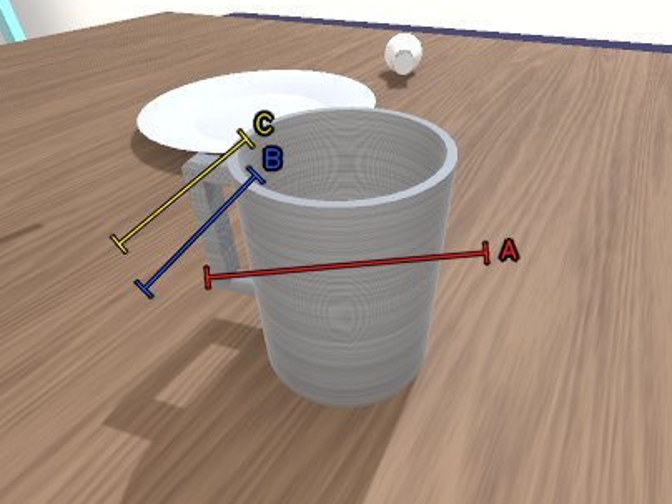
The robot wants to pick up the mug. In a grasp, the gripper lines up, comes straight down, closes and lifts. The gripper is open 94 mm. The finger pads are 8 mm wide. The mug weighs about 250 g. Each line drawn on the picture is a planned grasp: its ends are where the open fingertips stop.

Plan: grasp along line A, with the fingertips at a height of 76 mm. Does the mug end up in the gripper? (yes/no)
no
